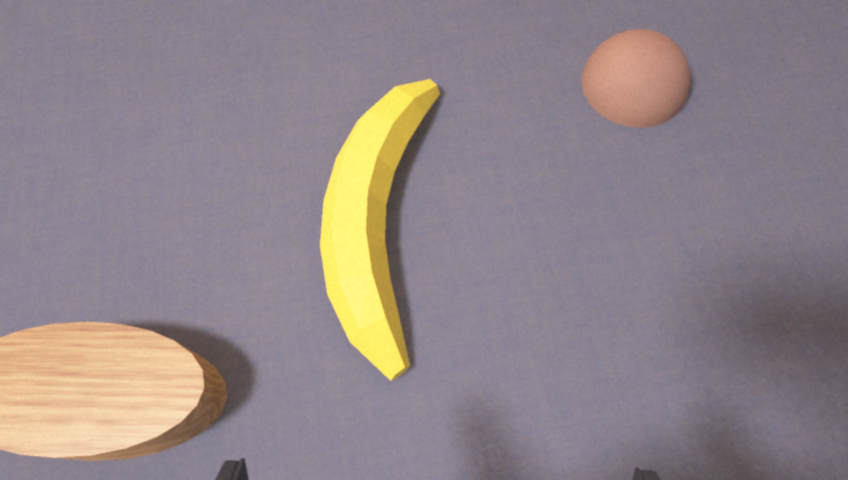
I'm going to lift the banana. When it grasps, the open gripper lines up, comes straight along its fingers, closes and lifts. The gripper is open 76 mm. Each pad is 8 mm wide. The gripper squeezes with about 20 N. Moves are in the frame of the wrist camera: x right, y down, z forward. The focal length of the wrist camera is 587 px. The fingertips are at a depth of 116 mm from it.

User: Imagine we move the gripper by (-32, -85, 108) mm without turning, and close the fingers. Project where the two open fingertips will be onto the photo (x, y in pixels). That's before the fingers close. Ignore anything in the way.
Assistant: (249, 138) and (447, 140)

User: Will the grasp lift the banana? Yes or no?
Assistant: No
